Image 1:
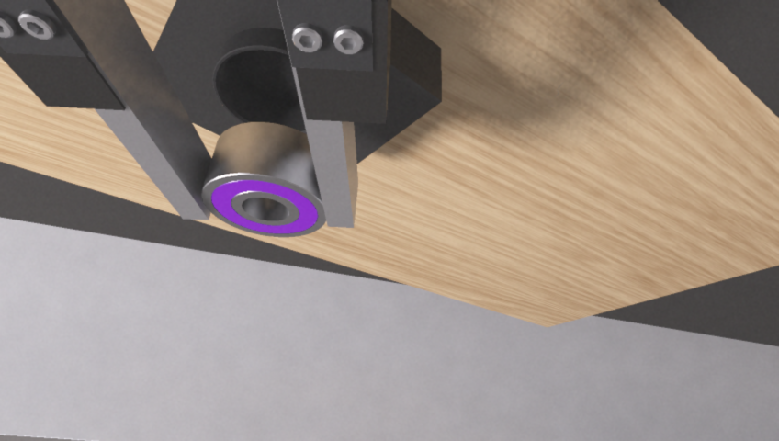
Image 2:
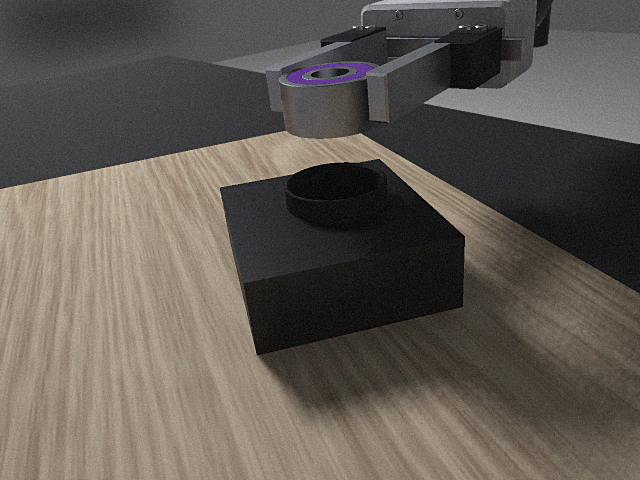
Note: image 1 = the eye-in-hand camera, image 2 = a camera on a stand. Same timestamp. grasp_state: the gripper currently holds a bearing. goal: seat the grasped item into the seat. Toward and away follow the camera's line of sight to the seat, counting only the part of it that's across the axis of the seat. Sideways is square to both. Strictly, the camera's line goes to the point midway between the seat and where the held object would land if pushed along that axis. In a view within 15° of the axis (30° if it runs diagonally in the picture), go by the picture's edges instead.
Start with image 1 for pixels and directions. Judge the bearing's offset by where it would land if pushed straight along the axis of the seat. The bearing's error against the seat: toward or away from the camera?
Away
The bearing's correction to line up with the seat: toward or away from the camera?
Toward
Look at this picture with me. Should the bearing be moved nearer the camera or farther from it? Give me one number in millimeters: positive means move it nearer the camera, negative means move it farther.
+2 mm
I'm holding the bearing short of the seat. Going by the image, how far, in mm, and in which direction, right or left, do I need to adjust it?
6 mm, left
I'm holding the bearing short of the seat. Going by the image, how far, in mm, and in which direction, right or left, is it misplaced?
6 mm, right
